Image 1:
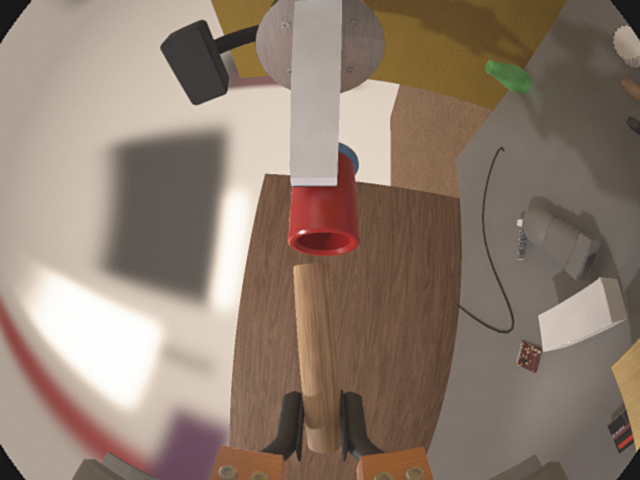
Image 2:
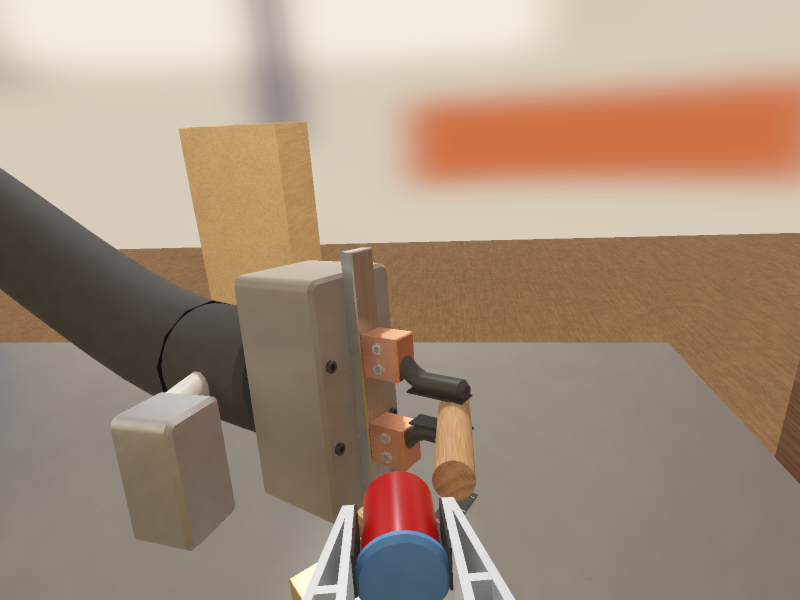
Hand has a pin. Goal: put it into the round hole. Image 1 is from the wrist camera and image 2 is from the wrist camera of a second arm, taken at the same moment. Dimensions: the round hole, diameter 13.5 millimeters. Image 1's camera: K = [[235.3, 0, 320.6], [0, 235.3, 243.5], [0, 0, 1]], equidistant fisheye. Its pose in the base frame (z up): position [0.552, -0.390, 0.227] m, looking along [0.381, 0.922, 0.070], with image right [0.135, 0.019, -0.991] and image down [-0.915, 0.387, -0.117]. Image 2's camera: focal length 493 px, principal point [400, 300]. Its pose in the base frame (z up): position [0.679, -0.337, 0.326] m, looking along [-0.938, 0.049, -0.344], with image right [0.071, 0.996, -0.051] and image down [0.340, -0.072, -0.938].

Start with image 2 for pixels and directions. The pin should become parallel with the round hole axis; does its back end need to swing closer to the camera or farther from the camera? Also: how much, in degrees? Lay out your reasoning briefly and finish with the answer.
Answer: Tip at [453, 481]
50 mm back along its center line: [454, 410]
If it were straight, that would be at [433, 402]
The difference has a component of 10.8 px farther from the camera
At about 2.52 px/mm, that's 10.8 / 2.52 = 4.3 mm
Its back end leans asin(4.3 / 50) = 5° that way, so its tip points closer to the camera
Final answer: Closer, 5°
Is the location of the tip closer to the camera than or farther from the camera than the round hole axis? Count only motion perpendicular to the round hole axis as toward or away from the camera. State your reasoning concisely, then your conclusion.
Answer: Image 2: tip at [453, 481], round hole at [397, 501]
Image 1: tip at [311, 266], round hole at [324, 244]
Let g be the gap along the axis, d the offset away from image 2's camera, and s the offset to the right in image 2
s ≈ 15.6 mm
In image 2 it looks 3.9 mm out along the axis: 0.57 g - 0.82 d + 0.08 s = 3.9
In image 1 it looks 6.6 mm out along the axis: 0.93 g + 0.03 d + 0.36 s = 6.6
Solving: g = 1.1 mm, d = -2.4 mm
Final answer: Closer
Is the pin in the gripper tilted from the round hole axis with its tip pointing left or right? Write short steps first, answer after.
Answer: Tip at [453, 481]
50 mm back along its center line: [454, 410]
If it were straight, that would be at [433, 402]
The difference has a component of 19.6 px right
At about 2.73 px/mm, that's 19.6 / 2.73 = 7.2 mm
Its back end leans asin(7.2 / 50) = 8° that way, so its tip points left
Final answer: Left
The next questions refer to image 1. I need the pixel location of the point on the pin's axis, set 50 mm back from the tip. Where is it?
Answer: [322, 415]
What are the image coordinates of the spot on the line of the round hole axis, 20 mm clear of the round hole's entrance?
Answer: [323, 325]
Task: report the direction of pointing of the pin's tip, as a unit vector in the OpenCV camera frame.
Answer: [-0.07, -0.97, 0.23]
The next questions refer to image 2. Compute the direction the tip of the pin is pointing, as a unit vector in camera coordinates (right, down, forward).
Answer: [-0.11, 0.16, -0.98]
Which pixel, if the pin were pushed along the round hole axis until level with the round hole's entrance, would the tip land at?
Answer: [454, 483]
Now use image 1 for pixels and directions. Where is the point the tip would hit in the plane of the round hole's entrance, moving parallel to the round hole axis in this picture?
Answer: [312, 262]
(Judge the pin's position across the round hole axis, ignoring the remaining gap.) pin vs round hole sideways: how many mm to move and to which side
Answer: 3.3 mm, right
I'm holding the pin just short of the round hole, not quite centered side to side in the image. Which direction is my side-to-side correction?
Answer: Rightward.
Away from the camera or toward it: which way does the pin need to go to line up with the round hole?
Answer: toward
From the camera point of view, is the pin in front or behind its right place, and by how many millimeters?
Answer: Behind, 15.4 mm
